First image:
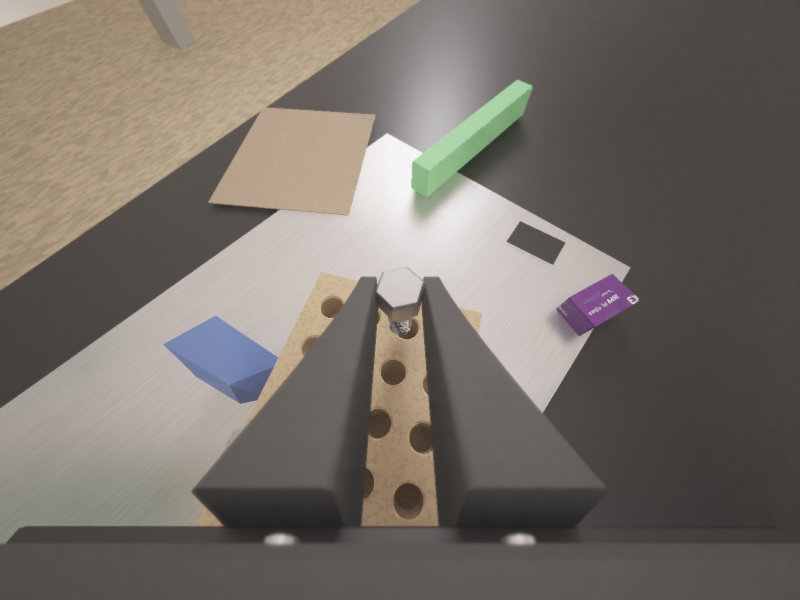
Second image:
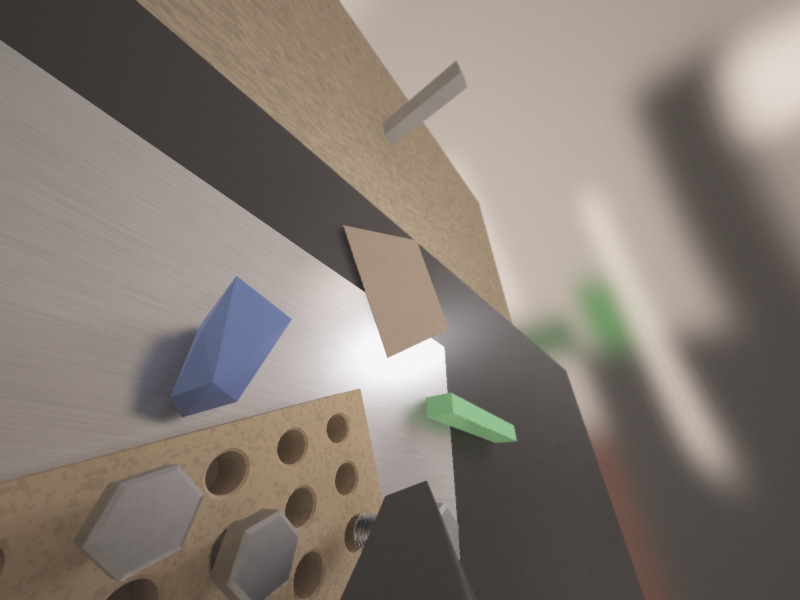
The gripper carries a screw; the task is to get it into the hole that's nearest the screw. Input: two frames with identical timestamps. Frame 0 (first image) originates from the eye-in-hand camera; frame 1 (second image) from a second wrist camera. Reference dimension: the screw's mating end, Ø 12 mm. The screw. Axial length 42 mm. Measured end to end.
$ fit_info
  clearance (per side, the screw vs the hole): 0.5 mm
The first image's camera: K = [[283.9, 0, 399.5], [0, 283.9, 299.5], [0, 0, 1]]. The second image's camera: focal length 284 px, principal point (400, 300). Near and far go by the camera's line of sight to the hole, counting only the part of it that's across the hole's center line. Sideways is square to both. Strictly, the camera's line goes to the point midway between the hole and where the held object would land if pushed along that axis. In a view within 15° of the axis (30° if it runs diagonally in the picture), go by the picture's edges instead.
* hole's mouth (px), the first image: (406, 327)
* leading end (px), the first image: (400, 325)
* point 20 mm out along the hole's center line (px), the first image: (407, 312)
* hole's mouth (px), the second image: (356, 533)
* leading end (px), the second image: (362, 529)
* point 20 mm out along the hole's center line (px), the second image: (391, 537)
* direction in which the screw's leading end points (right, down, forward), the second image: [-0.80, 0.33, 0.51]
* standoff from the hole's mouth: 6.5 mm
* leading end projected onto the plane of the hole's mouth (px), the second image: (351, 528)
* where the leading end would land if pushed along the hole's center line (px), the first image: (400, 329)
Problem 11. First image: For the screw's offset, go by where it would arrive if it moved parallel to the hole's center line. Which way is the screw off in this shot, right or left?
It's off to the left.
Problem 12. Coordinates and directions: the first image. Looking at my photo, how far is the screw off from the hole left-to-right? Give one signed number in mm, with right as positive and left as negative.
-3.7 mm
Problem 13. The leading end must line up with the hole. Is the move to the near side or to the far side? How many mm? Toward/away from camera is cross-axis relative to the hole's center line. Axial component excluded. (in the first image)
far side, 1.4 mm
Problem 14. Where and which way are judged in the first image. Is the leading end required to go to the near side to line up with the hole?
no
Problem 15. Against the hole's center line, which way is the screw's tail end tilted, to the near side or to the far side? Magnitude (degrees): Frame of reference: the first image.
0°
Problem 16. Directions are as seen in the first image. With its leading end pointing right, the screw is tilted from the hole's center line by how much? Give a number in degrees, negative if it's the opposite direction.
0
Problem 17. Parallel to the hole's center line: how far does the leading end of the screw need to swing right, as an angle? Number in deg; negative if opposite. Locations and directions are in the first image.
0
